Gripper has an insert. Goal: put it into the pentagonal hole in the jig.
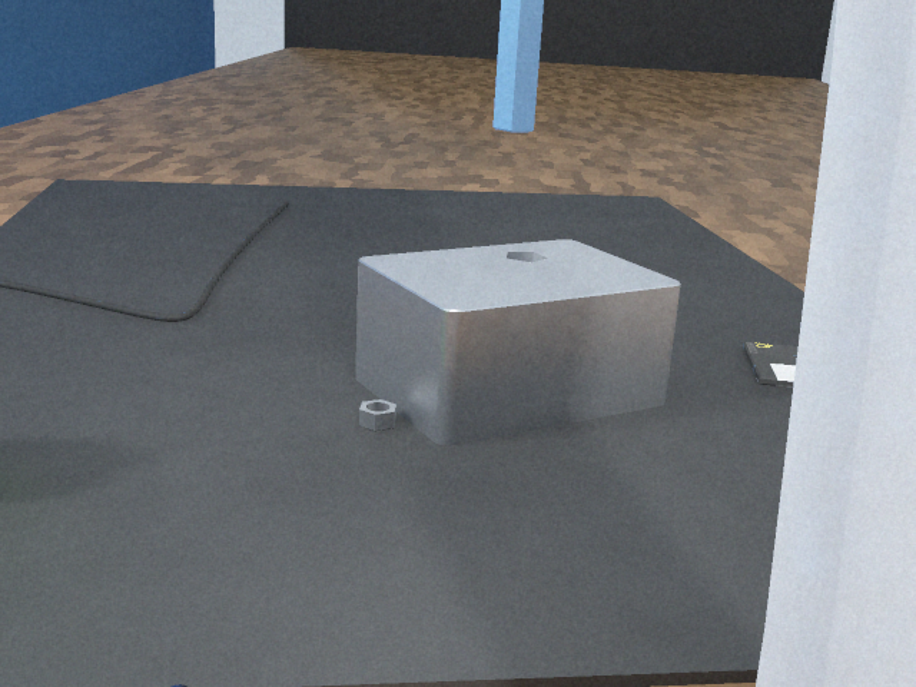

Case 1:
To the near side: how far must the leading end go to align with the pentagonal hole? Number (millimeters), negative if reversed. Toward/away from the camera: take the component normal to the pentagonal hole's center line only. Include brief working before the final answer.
Leading end at (514, 129), pentagonal hole at (525, 256)
Gap along the axis ≈ 37.8 mm
Pushed straight in, it lands at (505, 250)
Its miss has a component of 4.2 px to the far side
Scale that way ≈ 0.78 px/mm
Offset = 4.2 / 0.78 = 5.4 mm
Final answer: 5.4
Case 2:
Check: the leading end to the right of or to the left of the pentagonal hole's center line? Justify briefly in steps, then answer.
Leading end at (514, 129), pentagonal hole at (525, 256)
Gap along the axis ≈ 37.8 mm
Pushed straight in, it lands at (505, 250)
Its miss has a component of 20.7 px left
Scale that way ≈ 3.21 px/mm
Offset = 20.7 / 3.21 = 6.4 mm
Final answer: left
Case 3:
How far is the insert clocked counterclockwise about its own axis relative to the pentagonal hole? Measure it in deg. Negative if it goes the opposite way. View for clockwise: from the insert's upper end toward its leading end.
-22
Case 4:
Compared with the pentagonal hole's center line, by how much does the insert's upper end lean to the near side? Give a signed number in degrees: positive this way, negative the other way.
0
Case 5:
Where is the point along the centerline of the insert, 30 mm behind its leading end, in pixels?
(521, 26)
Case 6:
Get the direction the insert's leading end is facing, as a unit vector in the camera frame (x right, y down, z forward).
[-0.06, 0.94, 0.33]
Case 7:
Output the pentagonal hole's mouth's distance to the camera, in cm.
32.9 cm
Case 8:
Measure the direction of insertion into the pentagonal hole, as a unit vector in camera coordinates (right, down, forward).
[-0.06, 0.94, 0.33]
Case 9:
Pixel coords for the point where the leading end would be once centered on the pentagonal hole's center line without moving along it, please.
(535, 133)
